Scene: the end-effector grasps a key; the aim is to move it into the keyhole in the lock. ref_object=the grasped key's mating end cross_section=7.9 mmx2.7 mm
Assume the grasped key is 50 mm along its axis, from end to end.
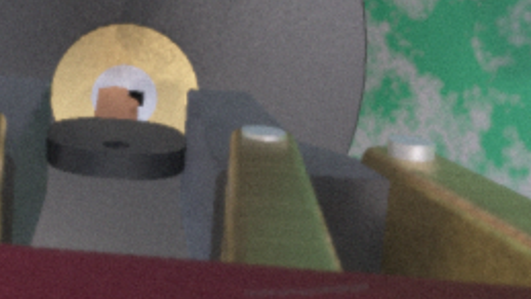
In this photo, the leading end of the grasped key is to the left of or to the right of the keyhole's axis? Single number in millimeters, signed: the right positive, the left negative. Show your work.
Tip at (118, 93), keyhole at (124, 97)
Gap along the axis ≈ 11.8 mm
Pushed straight in, it lands at (119, 82)
Its miss has a component of 4.9 px to the left
Scale that way ≈ 4.72 px/mm
Offset = 4.9 / 4.72 = 1.0 mm
=> -1.0
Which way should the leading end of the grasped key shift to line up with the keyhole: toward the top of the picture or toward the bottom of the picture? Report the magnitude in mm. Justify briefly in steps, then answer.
Tip at (118, 93), keyhole at (124, 97)
Gap along the axis ≈ 11.8 mm
Pushed straight in, it lands at (119, 82)
Its miss has a component of 14.6 px toward the top of the picture
Scale that way ≈ 4.62 px/mm
Offset = 14.6 / 4.62 = 3.2 mm
=> 3.2 mm down
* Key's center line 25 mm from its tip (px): (117, 122)
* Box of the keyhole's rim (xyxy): [103, 87, 144, 106]
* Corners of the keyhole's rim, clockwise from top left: (104, 87), (144, 91), (143, 106), (103, 102)
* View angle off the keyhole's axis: 12 degrees
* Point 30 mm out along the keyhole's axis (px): (123, 131)
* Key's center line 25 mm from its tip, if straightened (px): (117, 122)
